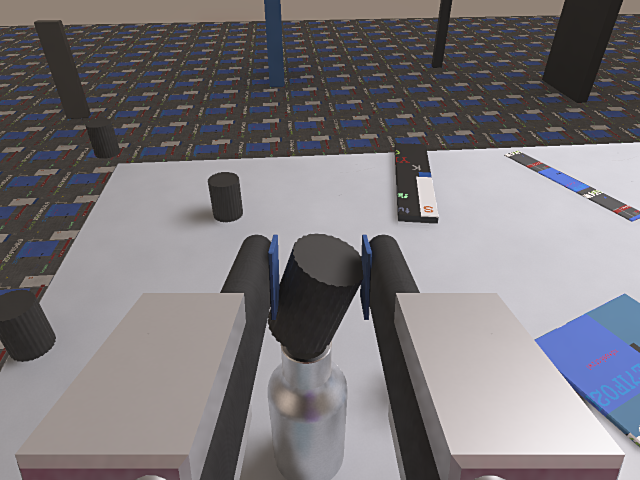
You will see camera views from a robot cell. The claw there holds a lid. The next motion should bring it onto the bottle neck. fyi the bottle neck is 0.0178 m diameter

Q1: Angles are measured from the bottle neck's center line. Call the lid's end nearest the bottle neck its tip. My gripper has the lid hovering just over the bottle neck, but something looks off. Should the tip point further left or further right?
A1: Further right.
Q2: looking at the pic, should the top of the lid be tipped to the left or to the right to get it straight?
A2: left
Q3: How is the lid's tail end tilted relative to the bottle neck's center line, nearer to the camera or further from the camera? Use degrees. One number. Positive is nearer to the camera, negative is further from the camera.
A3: 2
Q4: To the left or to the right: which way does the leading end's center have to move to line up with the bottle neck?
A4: right
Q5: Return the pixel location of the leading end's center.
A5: (300,325)
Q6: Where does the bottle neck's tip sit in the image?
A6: (306,342)
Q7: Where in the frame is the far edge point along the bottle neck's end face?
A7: (305,323)
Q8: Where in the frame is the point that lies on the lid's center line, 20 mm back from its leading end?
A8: (319,283)
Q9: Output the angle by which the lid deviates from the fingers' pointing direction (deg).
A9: 73
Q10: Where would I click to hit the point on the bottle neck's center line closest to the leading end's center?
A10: (305,324)
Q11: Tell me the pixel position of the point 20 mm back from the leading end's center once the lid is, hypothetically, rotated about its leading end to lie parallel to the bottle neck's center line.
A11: (299,280)
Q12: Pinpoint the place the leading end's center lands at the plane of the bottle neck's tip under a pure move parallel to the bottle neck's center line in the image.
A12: (301,343)
